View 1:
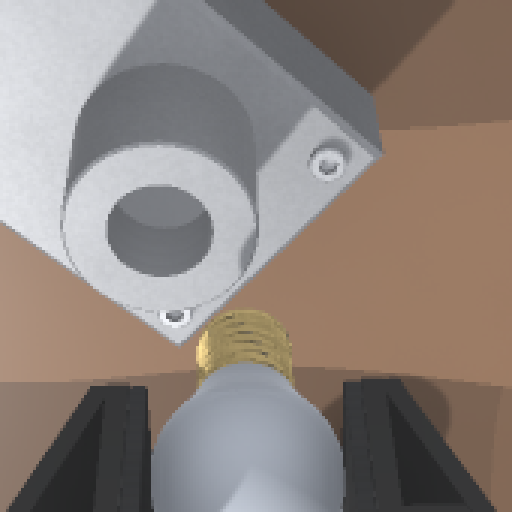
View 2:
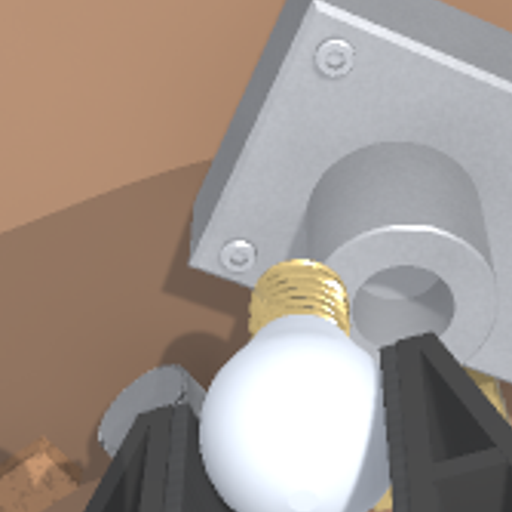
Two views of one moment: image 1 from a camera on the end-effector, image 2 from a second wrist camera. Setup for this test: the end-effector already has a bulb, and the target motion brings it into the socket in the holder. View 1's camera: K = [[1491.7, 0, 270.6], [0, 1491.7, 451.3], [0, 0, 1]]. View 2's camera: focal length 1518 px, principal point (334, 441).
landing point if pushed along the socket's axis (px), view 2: (299, 259)
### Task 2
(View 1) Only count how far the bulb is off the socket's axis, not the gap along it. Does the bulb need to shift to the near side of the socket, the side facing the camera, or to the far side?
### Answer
near
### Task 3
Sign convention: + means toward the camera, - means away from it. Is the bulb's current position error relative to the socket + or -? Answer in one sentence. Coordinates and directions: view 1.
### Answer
The error is -.
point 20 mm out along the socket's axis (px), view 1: (154, 323)
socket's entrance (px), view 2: (403, 309)
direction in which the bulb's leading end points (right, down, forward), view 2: [-0.03, -0.63, 0.77]
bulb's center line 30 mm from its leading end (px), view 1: (248, 504)
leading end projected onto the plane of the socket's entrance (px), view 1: (243, 307)
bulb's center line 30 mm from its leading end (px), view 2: (302, 459)
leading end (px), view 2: (299, 298)
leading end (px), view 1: (244, 345)
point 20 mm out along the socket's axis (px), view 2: (413, 405)
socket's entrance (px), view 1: (160, 231)
